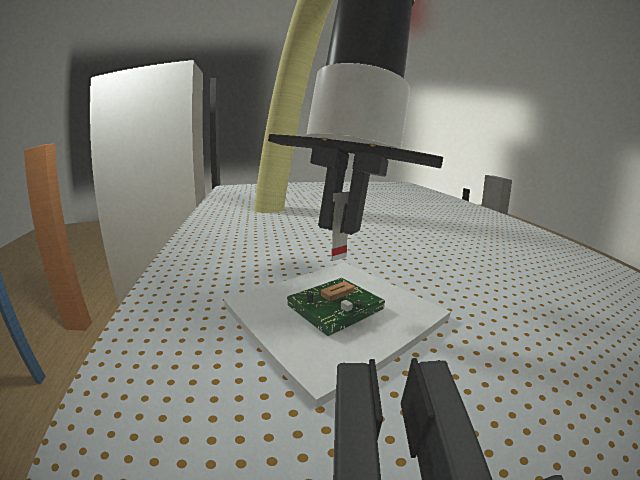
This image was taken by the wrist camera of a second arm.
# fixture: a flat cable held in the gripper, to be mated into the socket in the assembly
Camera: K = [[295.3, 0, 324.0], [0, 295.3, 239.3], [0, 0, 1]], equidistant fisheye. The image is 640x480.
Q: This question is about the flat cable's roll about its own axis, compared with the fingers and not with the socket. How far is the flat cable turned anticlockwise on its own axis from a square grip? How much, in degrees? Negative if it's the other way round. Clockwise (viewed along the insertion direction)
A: -29.7
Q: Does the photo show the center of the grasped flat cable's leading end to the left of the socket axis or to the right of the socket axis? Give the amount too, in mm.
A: Left, 0.1 mm
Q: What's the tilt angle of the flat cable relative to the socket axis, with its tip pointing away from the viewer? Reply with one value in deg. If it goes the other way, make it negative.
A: +0.3
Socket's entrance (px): (338,288)
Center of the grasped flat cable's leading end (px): (339,259)
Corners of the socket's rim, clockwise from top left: (329,290), (344,284), (345,285), (331,291)
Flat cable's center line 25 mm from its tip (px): (340,227)
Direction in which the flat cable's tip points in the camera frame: [-0.02, 0.95, 0.33]
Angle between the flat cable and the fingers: 10.5°
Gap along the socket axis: 24.8 mm
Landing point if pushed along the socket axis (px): (337,287)
